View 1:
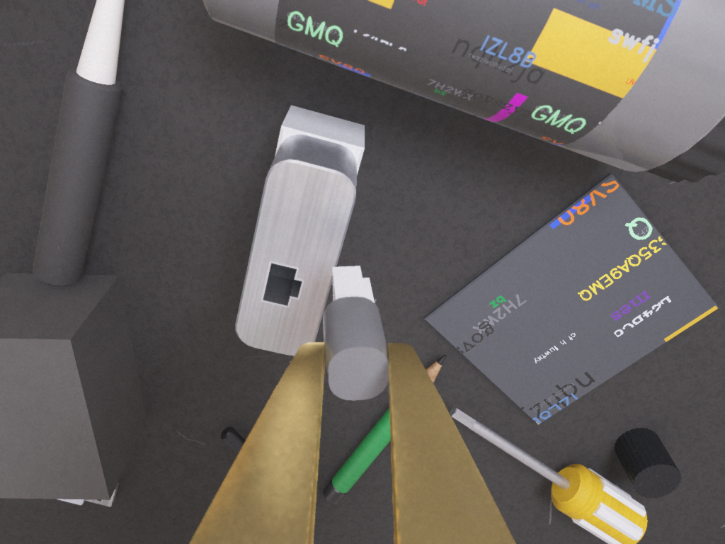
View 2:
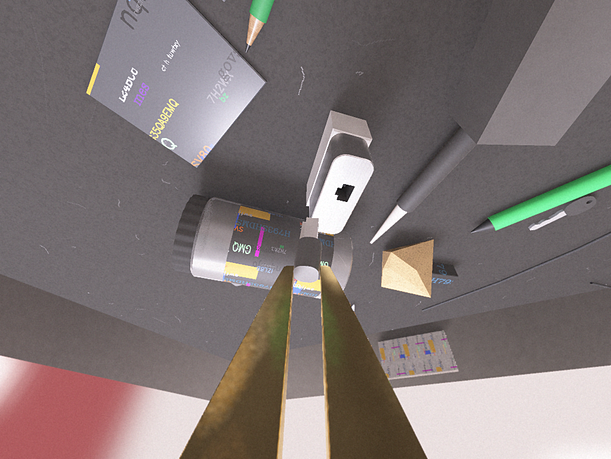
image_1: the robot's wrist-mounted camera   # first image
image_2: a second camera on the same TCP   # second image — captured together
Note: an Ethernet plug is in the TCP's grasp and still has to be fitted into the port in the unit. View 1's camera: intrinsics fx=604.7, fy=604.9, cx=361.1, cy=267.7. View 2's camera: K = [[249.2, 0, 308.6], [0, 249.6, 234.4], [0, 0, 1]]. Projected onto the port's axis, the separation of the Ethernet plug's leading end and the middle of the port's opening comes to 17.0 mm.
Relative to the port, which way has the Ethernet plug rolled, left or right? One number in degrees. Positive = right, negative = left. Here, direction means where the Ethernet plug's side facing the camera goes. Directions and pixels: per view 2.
-15

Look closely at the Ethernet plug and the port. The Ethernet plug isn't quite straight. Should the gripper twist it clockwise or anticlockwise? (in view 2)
clockwise

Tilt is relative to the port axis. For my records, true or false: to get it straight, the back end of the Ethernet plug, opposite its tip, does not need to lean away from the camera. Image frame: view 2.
False

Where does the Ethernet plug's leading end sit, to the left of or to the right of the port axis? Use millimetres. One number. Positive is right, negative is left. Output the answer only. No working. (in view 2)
-19.7

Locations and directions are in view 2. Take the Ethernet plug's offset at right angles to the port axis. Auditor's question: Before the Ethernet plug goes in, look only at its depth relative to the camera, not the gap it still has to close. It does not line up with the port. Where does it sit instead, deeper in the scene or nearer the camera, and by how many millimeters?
Deeper in the scene, 6.8 mm

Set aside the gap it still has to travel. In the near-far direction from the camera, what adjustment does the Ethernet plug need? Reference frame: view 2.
Move it nearer the camera.

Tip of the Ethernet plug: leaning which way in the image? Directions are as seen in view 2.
Right
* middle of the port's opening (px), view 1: [279, 284]
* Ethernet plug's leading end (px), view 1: [346, 287]
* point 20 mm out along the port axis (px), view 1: [269, 324]
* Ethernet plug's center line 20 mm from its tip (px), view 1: [353, 335]
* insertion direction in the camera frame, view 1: [0.00, -0.47, 0.89]
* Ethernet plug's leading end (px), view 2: [312, 225]
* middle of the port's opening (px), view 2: [345, 193]
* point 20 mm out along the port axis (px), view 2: [349, 217]
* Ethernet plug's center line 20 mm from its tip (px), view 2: [308, 252]
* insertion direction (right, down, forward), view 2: [0.01, -0.74, 0.67]
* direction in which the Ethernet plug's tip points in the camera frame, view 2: [0.10, -0.72, 0.69]
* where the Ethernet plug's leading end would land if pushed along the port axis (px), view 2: [312, 205]
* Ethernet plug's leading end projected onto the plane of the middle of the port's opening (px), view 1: [348, 255]

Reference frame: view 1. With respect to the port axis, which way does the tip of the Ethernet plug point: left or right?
left
